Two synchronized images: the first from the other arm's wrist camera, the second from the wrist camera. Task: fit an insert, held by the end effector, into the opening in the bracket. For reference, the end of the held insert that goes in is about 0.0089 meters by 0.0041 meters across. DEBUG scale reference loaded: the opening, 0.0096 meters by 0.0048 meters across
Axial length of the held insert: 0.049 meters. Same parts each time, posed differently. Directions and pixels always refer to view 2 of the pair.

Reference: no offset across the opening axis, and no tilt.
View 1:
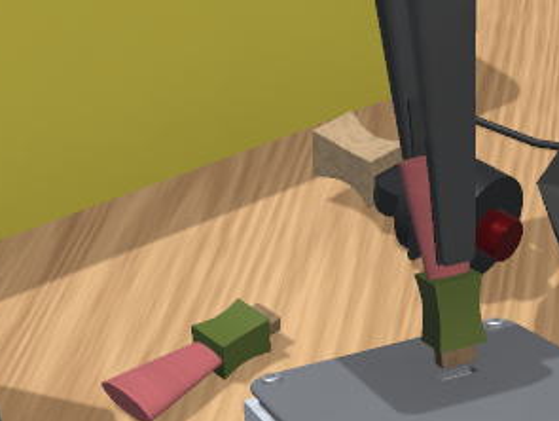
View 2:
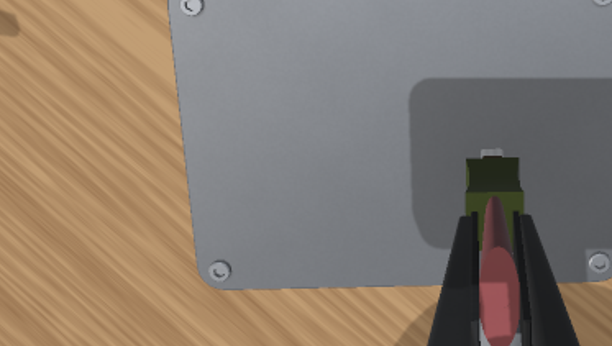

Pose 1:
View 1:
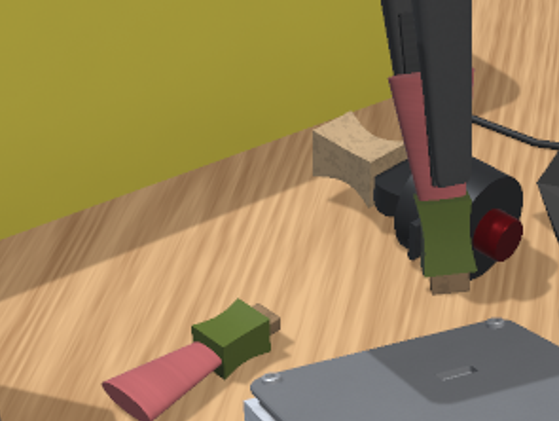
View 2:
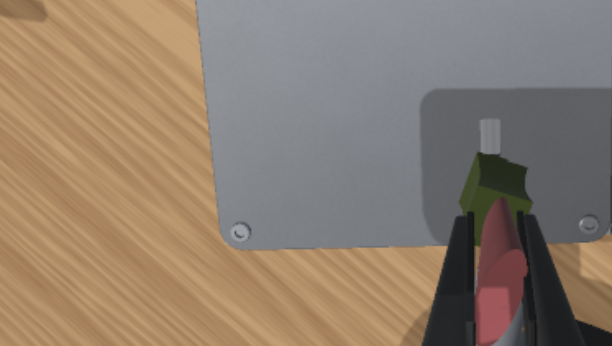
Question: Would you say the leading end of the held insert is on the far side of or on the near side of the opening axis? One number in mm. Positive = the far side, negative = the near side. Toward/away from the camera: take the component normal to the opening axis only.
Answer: +0.2
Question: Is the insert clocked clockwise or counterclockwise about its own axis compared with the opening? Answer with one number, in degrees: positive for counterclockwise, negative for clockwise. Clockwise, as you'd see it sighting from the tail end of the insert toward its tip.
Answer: -20
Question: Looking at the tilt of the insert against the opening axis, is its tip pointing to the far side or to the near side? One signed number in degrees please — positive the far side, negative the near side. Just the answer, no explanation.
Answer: 0
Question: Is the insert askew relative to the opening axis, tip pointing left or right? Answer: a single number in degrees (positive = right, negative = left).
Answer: 0
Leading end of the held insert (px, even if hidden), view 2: [492, 174]
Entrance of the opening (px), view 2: [490, 138]
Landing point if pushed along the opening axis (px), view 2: [490, 138]
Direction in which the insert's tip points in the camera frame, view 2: [0.00, -0.24, 0.97]

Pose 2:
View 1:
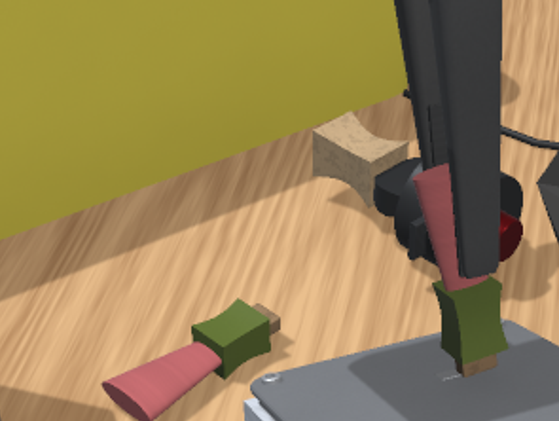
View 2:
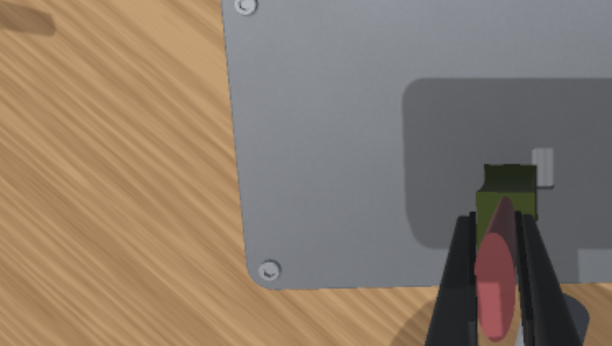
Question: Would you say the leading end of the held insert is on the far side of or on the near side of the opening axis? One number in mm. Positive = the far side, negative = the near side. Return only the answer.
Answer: +1.1
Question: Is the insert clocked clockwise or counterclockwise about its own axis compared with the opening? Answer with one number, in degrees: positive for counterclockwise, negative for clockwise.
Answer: 0
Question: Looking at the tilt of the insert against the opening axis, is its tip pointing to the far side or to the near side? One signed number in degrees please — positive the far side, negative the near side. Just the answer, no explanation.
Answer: +6
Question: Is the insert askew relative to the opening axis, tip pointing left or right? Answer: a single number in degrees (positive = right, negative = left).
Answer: +5
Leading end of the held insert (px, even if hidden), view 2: [512, 183]
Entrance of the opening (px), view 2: [543, 169]
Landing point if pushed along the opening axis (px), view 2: [511, 178]
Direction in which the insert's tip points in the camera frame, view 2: [0.11, -0.16, 0.98]
